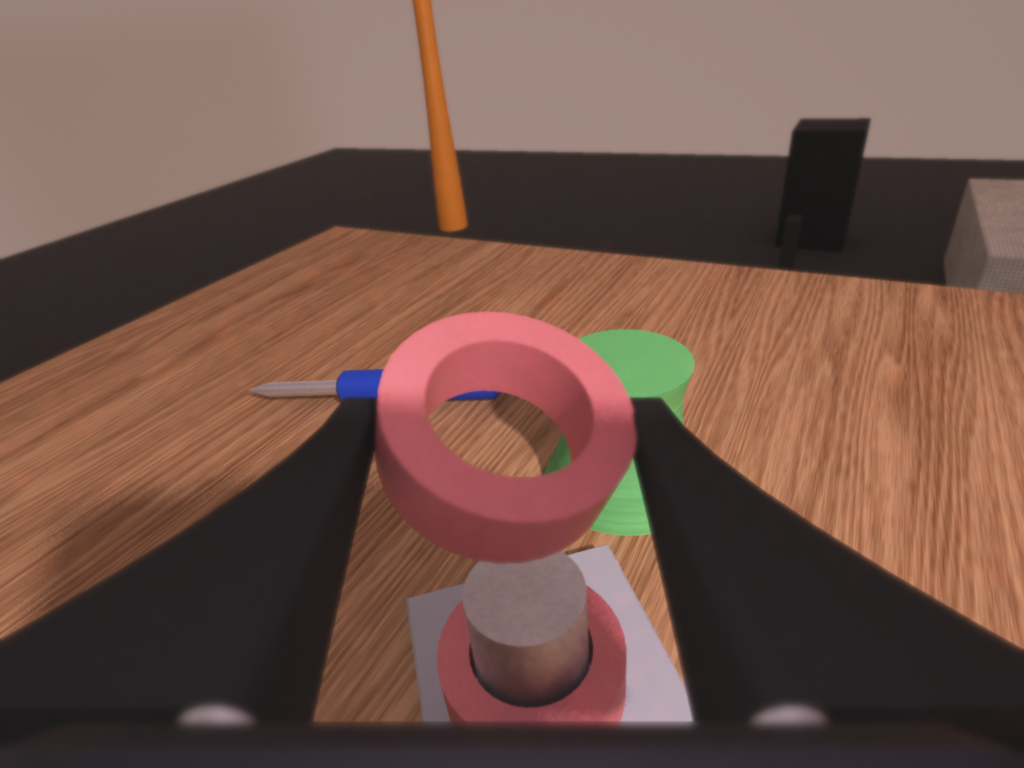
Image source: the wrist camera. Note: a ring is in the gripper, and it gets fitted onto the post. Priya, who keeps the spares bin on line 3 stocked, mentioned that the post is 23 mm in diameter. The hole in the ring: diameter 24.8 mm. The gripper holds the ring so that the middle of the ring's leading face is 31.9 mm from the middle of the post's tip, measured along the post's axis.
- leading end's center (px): x=495, y=450
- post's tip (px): x=524, y=590
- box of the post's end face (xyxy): [462, 542, 586, 646]
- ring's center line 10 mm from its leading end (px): x=507, y=413
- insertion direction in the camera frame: [0.09, 0.85, 0.53]
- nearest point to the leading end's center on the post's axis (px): x=508, y=455
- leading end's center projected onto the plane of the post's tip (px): x=512, y=584
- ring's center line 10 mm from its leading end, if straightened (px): x=488, y=399
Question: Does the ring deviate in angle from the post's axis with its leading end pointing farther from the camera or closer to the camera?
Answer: farther
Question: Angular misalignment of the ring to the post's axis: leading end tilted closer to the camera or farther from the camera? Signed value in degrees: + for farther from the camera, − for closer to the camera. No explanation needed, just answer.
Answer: +19
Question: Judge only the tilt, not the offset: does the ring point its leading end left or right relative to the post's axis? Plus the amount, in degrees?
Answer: 15 degrees left
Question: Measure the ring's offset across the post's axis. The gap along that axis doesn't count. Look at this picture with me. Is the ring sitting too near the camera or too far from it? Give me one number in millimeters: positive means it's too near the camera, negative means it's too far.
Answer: -2 mm
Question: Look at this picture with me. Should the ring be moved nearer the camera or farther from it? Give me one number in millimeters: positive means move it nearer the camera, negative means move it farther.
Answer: +2 mm
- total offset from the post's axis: 3 mm
